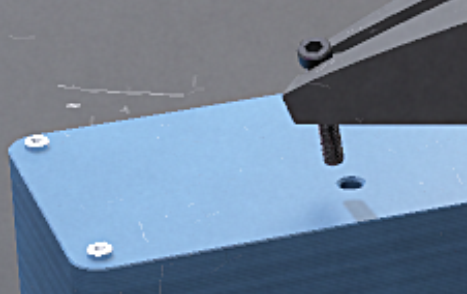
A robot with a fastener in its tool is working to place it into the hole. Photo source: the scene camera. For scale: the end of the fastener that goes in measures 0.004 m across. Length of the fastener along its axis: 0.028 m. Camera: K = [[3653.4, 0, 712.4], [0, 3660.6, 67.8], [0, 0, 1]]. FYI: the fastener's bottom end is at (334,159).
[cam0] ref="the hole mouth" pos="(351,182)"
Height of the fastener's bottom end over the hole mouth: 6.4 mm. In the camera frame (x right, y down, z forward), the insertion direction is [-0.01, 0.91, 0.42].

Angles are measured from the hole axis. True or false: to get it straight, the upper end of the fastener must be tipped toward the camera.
False

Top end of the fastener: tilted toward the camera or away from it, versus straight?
Toward

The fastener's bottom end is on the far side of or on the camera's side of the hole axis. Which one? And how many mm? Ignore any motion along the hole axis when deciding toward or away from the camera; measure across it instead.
camera's side, 2.8 mm

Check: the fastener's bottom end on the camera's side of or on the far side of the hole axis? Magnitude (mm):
camera's side, 2.8 mm

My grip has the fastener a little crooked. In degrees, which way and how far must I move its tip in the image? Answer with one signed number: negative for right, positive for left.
5.6°

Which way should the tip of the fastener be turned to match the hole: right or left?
Left

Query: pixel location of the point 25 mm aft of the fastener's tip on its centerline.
(316,60)

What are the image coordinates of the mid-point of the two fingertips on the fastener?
(304,84)

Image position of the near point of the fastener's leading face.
(334,166)

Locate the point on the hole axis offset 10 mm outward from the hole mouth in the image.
(349,134)

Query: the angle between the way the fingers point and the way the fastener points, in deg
68.1 deg

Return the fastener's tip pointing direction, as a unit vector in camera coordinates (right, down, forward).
[0.06, 0.73, 0.68]

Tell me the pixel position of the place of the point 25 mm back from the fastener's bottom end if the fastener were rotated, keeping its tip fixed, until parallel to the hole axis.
(328,35)
